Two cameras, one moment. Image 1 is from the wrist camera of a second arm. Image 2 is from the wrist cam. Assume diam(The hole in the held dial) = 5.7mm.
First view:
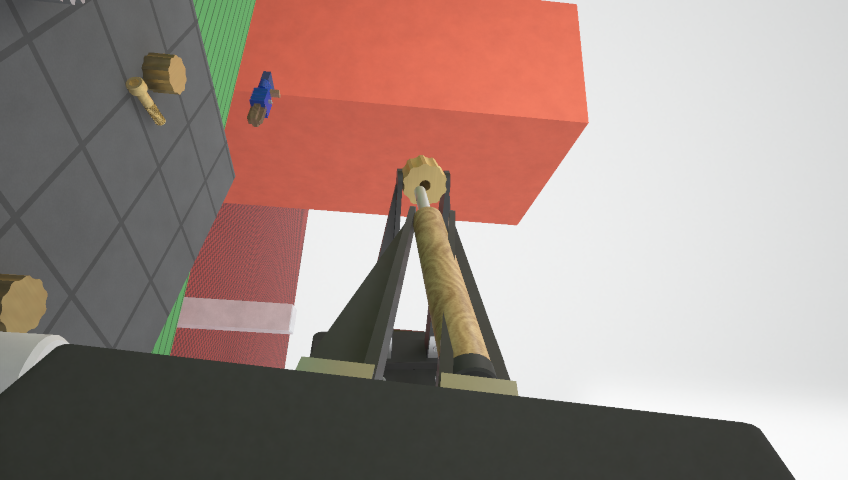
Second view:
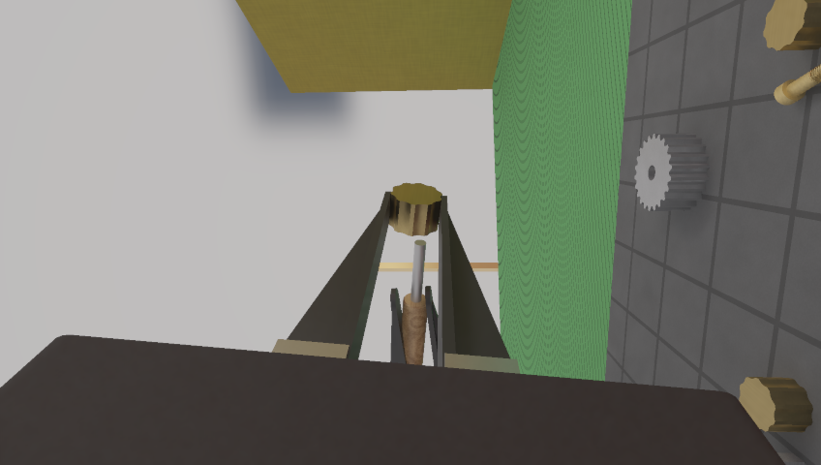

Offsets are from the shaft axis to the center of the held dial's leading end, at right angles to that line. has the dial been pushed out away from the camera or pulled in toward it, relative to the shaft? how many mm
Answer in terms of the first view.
pushed out away from the camera, 2 mm
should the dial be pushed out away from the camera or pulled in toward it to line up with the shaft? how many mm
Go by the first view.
pulled in toward the camera, 2 mm
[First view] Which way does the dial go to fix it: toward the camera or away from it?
Toward the camera, 2 mm.
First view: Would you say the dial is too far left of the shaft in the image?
No
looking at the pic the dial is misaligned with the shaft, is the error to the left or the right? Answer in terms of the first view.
to the right
